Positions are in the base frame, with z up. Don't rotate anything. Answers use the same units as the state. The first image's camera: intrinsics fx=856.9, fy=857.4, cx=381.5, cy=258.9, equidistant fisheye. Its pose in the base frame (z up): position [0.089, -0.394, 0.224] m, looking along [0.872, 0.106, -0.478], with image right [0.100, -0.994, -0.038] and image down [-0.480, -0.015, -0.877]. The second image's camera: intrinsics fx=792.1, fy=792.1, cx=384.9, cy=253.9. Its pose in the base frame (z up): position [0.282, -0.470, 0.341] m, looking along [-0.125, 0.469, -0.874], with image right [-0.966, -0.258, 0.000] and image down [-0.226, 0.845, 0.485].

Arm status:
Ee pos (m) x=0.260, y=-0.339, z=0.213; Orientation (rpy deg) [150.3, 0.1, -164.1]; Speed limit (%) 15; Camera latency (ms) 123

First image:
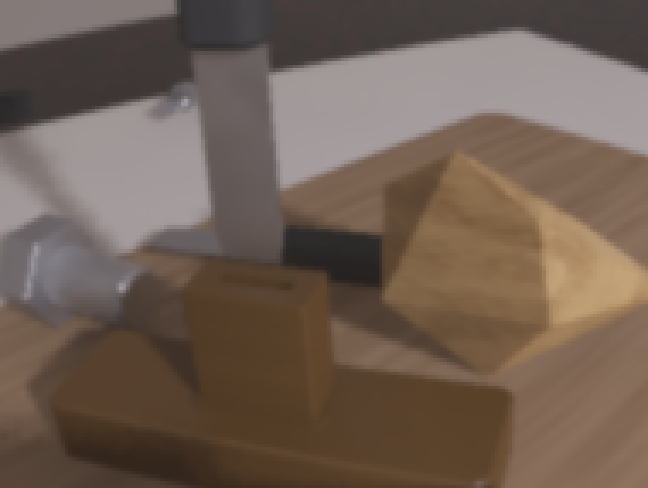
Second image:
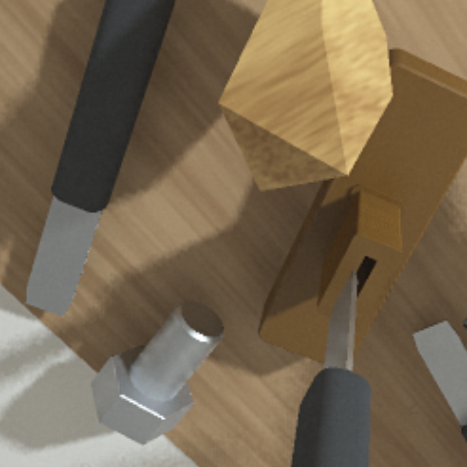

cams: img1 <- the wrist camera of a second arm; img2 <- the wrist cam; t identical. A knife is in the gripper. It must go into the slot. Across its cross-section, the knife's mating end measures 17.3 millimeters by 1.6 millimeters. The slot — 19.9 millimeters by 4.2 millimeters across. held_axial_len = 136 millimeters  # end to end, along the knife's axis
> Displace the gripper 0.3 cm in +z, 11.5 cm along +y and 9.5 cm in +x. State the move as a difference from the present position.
x=0.095, y=0.115, z=0.003
